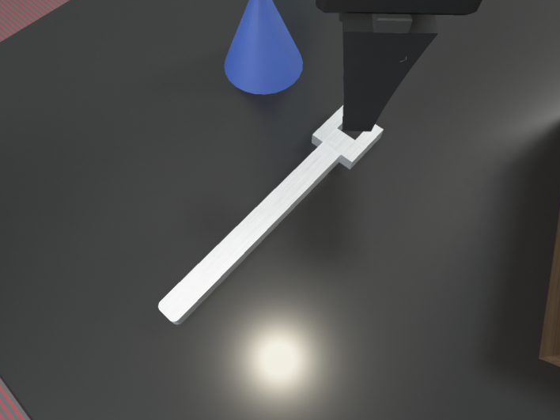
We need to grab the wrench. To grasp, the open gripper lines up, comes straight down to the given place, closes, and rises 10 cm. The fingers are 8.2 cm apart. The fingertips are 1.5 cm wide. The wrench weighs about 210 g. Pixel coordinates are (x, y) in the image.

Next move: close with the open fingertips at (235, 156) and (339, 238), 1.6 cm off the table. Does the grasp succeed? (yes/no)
no
